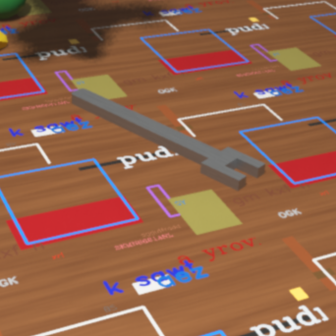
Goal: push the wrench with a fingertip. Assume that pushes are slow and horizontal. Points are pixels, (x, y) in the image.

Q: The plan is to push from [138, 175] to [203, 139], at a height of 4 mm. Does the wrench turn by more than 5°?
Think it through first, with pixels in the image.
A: In the image, it goes mostly right.
The center of mass is at [166, 137].
The push's line passes below the center of mass.
Pushing right, below the center of mass, turns it counterclockwise.
Answer: Yes.
